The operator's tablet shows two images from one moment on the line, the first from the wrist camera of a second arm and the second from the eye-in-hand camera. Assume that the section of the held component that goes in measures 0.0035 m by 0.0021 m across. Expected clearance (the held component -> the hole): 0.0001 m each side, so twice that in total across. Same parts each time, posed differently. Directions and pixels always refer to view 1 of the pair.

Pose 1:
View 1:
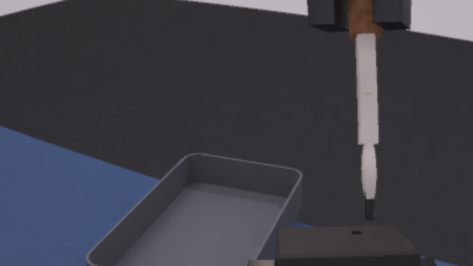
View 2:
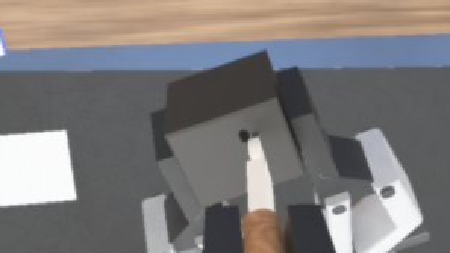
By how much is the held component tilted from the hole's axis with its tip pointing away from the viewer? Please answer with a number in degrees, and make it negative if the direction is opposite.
-7.2
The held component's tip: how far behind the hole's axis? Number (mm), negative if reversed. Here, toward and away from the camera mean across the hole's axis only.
1
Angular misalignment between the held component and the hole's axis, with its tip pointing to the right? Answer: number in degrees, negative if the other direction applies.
1.2

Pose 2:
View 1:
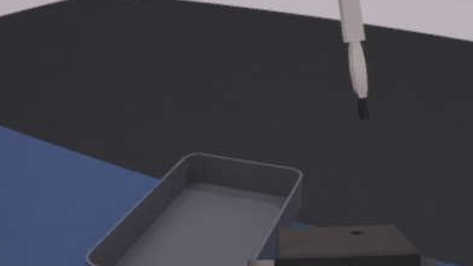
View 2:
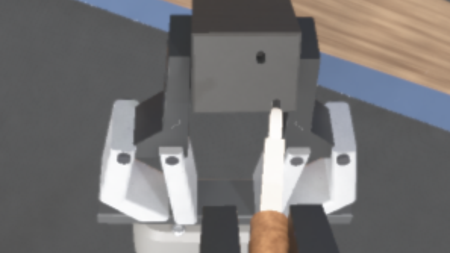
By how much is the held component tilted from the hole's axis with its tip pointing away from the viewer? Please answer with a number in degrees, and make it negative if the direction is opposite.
5.5
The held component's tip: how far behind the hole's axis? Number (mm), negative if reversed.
1
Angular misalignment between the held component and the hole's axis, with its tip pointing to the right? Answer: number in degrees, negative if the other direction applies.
6.6

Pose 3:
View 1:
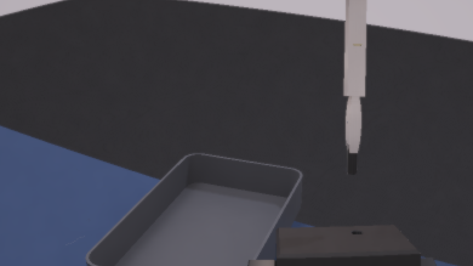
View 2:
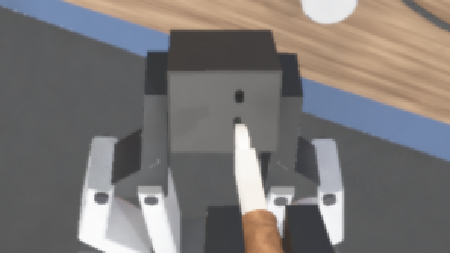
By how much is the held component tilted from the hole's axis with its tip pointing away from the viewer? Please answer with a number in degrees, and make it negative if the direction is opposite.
-0.5
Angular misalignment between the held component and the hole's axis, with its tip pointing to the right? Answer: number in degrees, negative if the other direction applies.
-2.0
